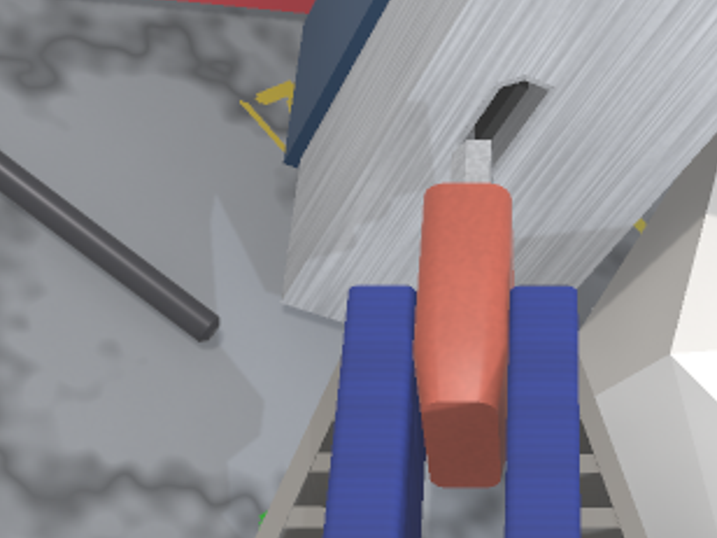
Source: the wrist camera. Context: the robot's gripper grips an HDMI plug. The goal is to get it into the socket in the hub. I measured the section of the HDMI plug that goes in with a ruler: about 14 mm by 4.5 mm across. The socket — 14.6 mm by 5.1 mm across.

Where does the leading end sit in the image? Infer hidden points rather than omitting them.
[473, 182]
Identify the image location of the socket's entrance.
[500, 123]
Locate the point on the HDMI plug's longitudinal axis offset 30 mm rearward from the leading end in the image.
[464, 399]
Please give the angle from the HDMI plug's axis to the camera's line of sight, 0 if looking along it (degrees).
46.9°
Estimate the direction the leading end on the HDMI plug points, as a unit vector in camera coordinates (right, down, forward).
[0.00, -0.83, 0.55]
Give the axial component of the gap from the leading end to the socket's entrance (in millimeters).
8.4 mm
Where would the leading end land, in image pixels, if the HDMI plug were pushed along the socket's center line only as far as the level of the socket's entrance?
[475, 129]
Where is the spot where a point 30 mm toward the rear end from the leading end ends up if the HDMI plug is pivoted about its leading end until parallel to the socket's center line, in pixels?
[464, 399]
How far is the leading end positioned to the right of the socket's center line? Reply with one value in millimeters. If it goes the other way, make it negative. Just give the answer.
-2.9
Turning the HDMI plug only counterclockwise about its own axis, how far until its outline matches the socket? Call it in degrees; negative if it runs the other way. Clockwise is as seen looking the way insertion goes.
-28.5
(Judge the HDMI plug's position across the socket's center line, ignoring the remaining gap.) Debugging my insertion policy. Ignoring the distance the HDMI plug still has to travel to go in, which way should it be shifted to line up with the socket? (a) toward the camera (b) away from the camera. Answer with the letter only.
a
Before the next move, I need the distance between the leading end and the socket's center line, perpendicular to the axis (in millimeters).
3.1 mm
